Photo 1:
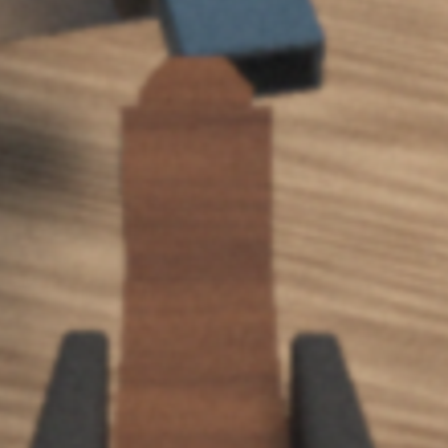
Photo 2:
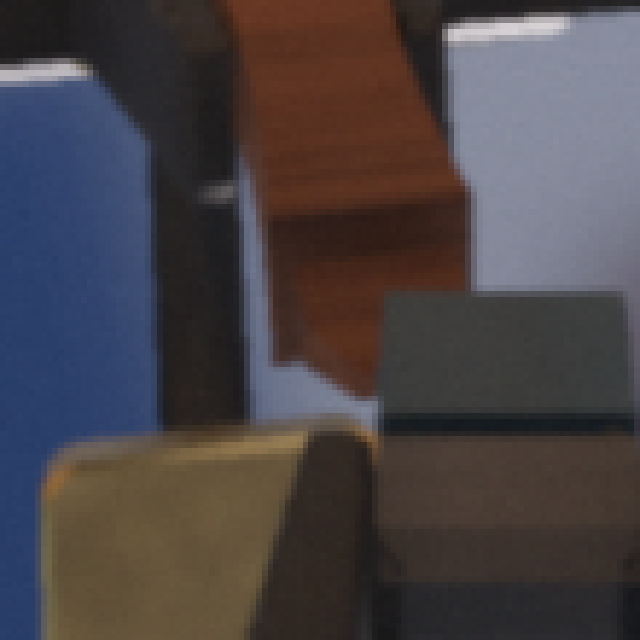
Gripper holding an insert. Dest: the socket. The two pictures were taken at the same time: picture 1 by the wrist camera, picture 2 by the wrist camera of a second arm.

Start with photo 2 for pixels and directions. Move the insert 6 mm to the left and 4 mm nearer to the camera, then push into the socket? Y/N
No. That move goes the wrong way. Swing the insert's rear end 11° to the right, pivoting on its tip. Move the insert 6 mm to the right and 4 mm nearer to the camera. Then push it straight in.
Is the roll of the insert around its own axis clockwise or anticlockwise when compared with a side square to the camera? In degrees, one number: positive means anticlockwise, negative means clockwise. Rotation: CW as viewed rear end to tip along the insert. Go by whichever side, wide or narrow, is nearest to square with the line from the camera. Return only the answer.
13
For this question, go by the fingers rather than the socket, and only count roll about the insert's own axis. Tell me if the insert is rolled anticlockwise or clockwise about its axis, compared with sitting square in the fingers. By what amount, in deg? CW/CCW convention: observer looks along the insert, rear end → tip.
0°
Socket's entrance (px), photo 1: (254, 75)
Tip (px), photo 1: (194, 63)
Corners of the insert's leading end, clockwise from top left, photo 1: (166, 56), (223, 56), (222, 70), (166, 70)
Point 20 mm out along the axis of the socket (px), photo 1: (305, 227)
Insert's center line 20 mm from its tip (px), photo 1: (196, 220)
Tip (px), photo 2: (402, 383)
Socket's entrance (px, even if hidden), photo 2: (504, 342)
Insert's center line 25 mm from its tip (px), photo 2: (345, 182)
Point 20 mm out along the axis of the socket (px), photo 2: (499, 175)
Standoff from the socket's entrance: 1 mm
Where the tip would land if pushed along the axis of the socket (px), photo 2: (402, 390)
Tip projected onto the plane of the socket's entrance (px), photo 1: (193, 58)
